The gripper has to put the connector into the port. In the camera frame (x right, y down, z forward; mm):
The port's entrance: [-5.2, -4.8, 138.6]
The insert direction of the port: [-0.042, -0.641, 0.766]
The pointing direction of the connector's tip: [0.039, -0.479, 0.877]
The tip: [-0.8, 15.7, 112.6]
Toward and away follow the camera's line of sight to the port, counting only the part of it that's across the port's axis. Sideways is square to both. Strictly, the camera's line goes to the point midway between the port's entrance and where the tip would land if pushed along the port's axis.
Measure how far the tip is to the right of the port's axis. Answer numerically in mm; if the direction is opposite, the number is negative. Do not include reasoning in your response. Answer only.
3.0
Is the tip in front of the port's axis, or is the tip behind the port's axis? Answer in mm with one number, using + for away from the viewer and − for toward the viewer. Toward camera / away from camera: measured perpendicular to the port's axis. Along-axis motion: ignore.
-0.9
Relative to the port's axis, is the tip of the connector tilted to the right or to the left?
Right
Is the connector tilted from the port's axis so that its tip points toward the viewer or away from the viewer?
Away
